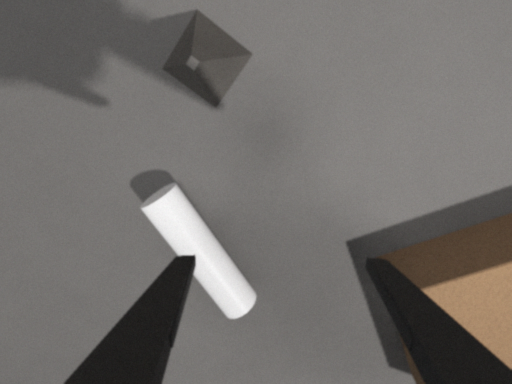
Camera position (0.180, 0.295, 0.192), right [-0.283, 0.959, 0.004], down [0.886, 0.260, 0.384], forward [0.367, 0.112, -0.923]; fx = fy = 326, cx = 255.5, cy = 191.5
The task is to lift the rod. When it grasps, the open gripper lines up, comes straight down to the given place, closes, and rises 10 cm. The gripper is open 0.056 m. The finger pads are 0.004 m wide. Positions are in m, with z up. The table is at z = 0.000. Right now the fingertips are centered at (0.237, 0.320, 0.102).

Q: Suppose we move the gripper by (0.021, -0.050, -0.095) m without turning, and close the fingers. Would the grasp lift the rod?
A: No.

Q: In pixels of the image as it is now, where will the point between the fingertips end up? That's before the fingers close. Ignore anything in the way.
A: (180, 178)
